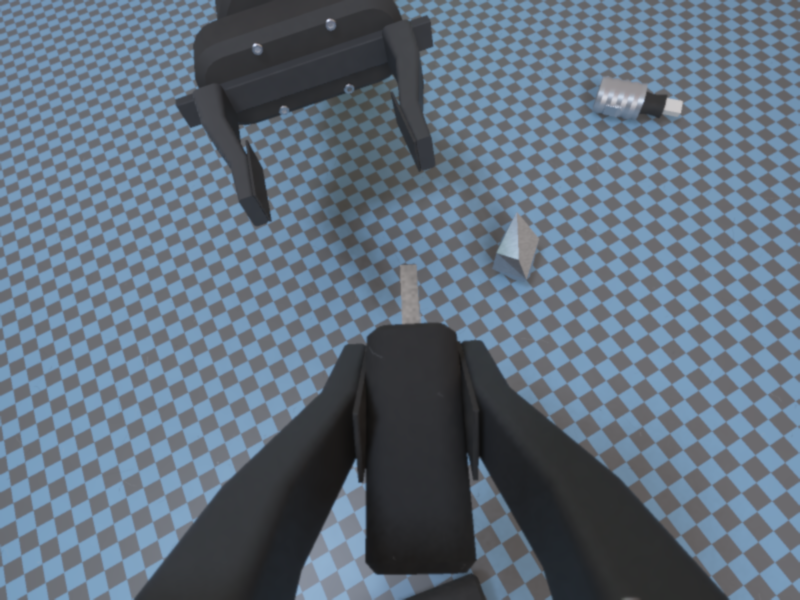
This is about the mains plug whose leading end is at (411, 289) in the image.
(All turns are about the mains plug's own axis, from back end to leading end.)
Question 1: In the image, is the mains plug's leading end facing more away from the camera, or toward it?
away
